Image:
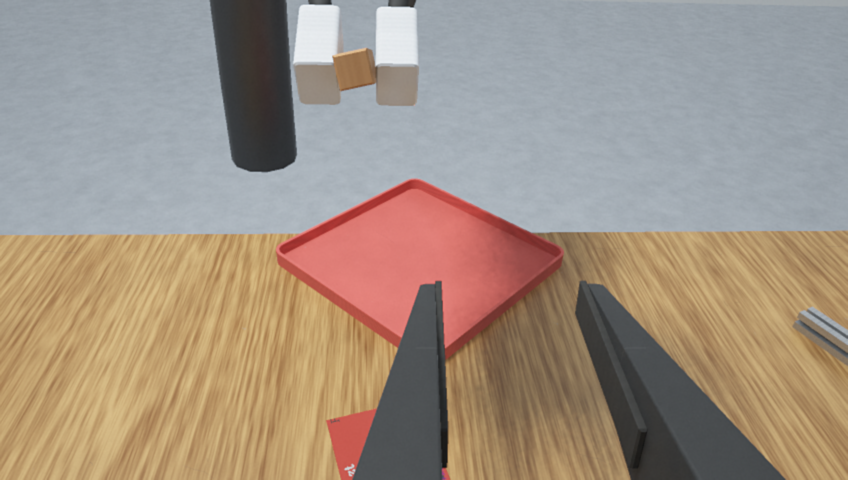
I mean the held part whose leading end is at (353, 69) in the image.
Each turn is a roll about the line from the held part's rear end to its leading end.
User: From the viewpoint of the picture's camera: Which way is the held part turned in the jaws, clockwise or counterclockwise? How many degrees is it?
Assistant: 13.0° counterclockwise

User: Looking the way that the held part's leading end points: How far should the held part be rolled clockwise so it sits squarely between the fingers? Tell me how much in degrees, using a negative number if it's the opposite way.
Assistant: -13.0

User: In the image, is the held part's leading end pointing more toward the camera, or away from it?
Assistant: toward

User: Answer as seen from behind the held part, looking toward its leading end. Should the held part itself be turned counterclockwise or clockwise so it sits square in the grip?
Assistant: counterclockwise

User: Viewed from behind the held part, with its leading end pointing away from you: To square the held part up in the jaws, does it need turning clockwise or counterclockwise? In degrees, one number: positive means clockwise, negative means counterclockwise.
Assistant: -13.0
